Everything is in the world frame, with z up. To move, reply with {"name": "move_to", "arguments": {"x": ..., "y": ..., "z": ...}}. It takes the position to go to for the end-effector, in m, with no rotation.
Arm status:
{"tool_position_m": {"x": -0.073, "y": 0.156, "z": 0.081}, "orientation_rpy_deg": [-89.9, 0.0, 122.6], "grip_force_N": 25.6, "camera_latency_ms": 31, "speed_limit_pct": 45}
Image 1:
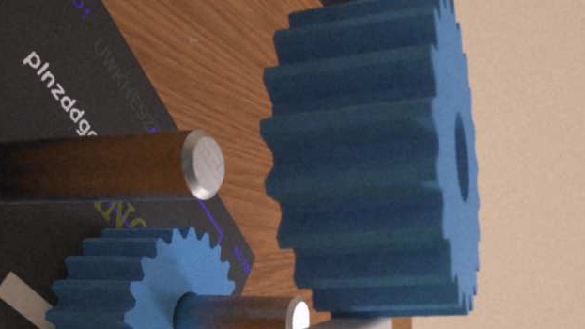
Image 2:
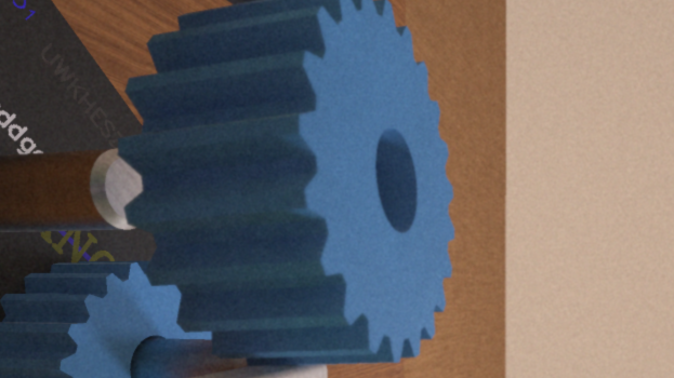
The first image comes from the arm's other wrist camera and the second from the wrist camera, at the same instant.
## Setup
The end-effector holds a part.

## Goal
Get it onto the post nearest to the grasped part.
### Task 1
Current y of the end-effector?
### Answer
0.156
